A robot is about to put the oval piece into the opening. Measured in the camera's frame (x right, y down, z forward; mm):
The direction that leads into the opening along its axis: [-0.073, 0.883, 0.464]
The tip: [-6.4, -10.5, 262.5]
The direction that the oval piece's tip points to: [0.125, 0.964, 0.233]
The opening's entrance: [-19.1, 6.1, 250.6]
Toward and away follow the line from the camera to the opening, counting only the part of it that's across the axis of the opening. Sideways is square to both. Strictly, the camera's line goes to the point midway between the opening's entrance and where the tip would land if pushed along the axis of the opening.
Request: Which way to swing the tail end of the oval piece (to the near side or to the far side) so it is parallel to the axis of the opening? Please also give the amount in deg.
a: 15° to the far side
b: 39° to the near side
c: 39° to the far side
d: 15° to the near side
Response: d

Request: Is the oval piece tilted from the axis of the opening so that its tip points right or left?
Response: Right

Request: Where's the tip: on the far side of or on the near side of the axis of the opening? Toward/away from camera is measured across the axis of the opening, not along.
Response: Far side

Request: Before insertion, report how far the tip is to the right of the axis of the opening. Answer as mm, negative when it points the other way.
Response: 12.3
